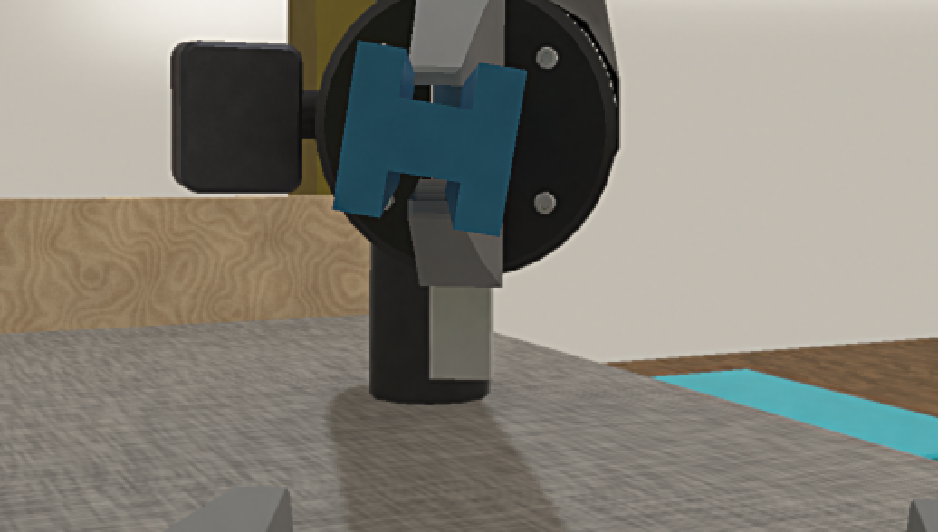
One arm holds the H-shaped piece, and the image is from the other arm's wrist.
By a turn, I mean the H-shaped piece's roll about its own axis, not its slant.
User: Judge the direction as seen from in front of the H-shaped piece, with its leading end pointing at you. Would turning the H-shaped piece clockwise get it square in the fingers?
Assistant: no
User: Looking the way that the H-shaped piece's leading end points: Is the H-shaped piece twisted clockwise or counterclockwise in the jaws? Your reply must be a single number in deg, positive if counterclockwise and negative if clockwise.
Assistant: +9
